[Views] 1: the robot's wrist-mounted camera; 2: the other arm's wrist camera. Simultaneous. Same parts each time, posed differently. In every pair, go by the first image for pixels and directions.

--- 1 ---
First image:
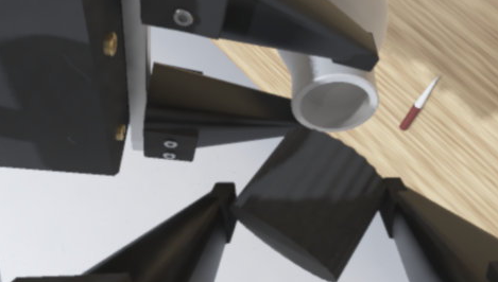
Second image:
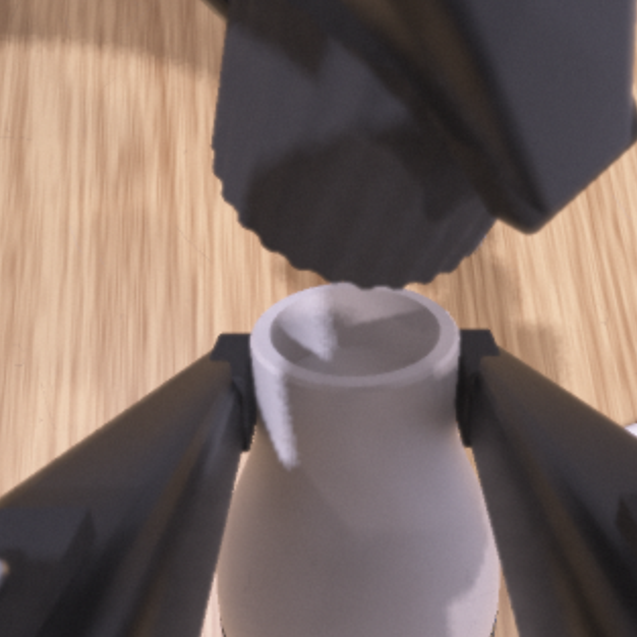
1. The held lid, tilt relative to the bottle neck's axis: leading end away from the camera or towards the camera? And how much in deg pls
0°
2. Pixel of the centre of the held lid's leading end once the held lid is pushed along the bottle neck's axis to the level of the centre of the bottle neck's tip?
[329, 107]
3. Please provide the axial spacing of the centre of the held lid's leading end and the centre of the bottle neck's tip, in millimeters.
24.3 mm

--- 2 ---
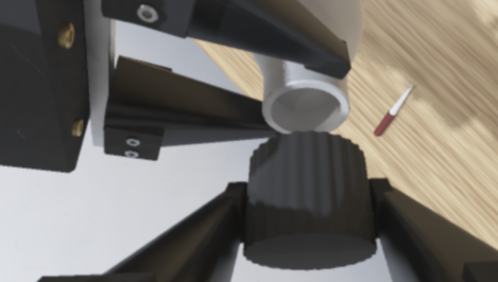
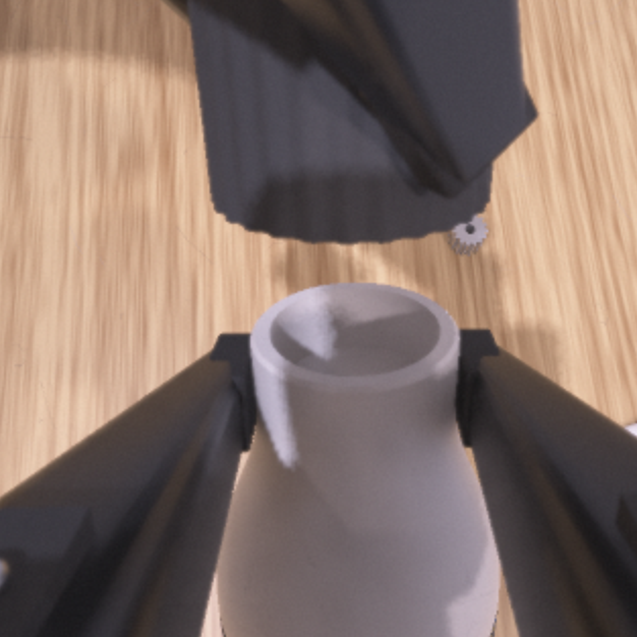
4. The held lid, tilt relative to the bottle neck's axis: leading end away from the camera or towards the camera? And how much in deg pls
0°
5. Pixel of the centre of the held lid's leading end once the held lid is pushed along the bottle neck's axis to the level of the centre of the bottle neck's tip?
[306, 112]
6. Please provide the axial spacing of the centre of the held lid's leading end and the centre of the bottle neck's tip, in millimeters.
20.7 mm

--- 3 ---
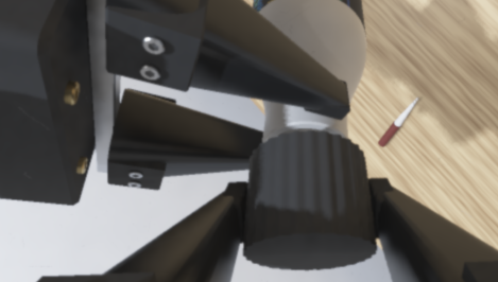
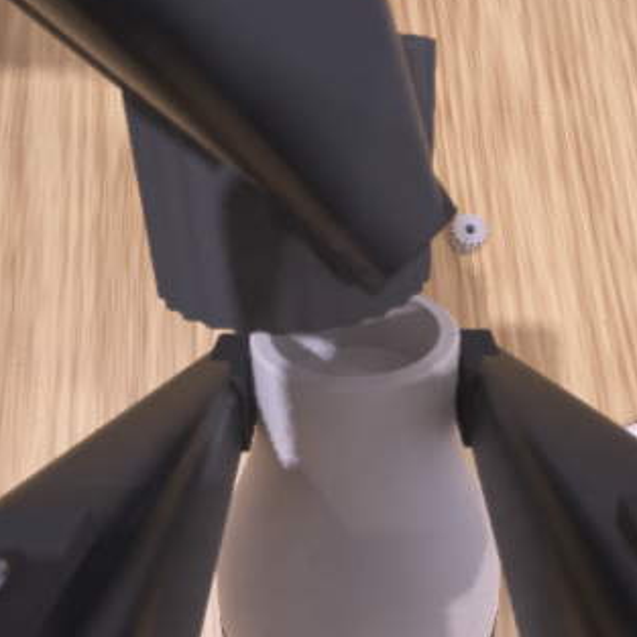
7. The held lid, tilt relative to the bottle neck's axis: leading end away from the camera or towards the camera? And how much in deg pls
0°
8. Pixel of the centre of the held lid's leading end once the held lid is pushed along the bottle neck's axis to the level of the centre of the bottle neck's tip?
[308, 135]
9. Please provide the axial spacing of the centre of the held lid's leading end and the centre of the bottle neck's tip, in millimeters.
11.0 mm

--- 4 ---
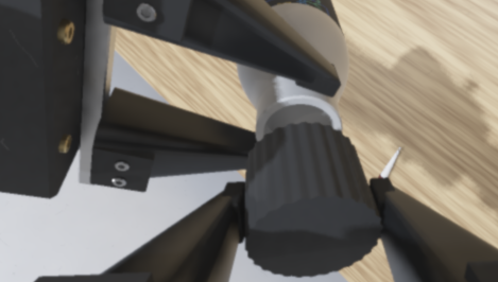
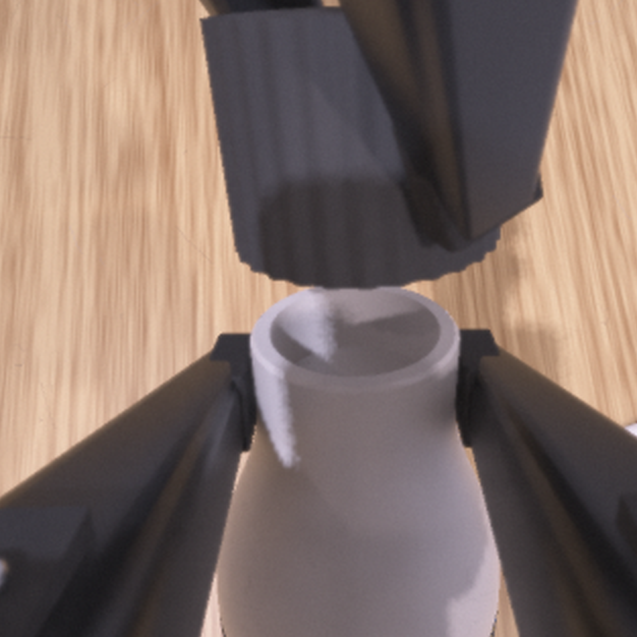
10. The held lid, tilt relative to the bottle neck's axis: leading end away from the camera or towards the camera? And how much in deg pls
away, 2°
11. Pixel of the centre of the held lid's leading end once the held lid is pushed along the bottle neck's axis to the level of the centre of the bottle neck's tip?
[299, 138]
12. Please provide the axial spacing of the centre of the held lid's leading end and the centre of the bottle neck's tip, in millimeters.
14.2 mm
